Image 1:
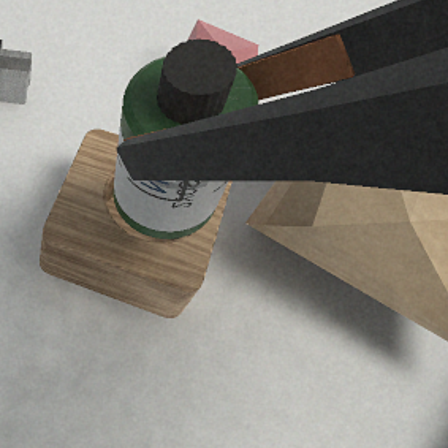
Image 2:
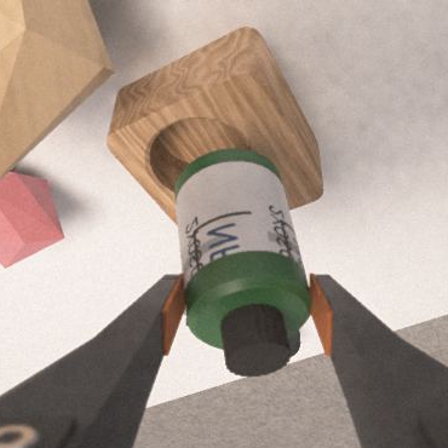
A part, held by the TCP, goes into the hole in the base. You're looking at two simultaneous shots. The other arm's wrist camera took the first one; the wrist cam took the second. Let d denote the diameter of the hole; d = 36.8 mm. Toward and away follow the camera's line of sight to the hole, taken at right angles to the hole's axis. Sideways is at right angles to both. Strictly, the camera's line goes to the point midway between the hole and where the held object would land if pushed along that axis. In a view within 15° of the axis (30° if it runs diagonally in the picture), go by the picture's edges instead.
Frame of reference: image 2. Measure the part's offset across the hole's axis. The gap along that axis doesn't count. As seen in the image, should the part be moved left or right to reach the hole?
Left
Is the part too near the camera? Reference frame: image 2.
Yes
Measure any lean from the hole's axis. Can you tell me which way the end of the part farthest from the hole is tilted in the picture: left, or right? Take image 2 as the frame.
Right
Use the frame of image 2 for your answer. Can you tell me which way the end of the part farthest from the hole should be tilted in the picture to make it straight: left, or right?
Left
